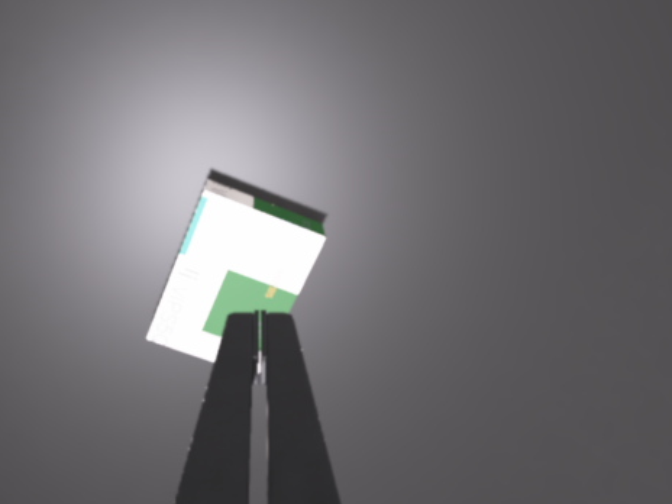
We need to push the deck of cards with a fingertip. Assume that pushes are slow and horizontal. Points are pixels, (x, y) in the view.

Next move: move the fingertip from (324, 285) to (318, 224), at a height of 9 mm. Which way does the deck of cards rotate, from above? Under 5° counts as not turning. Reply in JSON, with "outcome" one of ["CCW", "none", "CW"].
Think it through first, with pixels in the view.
In the view, it goes mostly up.
The center of mass is at (233, 282).
The push's line passes right of the center of mass.
Pushing up, right of the center of mass, turns it counterclockwise.
Answer: {"outcome": "CCW"}
